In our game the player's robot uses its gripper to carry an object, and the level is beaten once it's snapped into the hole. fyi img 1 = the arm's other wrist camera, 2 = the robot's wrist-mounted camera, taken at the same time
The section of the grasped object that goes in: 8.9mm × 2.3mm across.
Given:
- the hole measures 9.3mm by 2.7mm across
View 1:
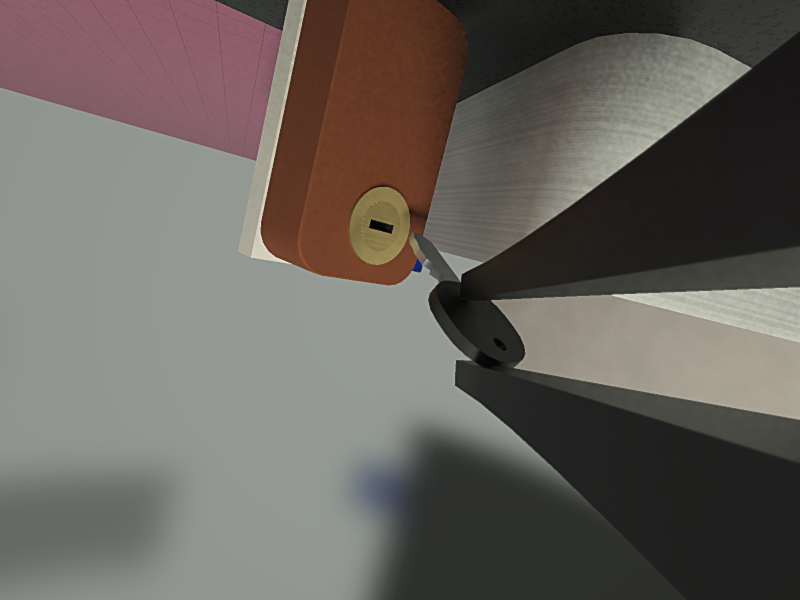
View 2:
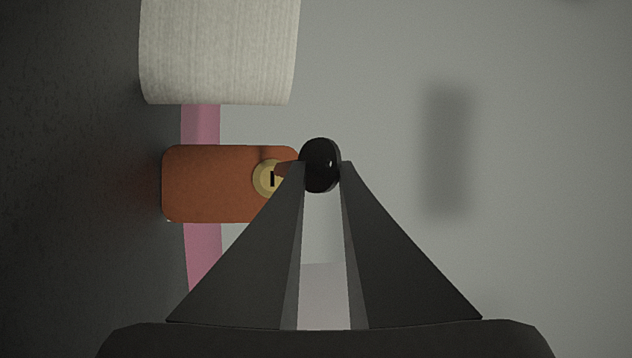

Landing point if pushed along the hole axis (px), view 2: (272, 172)
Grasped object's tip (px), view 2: (275, 171)
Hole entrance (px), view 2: (272, 178)
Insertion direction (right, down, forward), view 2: [-0.25, 0.06, 0.97]
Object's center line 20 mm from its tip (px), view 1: (449, 285)
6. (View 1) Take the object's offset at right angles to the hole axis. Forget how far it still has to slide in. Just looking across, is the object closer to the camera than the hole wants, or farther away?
farther away
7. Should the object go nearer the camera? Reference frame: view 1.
Yes
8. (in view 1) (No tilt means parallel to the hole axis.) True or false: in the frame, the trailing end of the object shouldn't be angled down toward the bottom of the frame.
True
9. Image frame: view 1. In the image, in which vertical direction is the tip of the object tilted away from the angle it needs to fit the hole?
Up
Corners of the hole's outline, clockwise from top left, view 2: (270, 170), (274, 170), (274, 186), (270, 186)
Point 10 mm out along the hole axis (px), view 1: (403, 231)
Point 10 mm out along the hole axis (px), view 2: (274, 177)
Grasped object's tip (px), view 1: (414, 235)
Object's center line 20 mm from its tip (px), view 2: (299, 168)
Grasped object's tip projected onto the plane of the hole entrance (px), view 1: (389, 229)
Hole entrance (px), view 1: (381, 226)
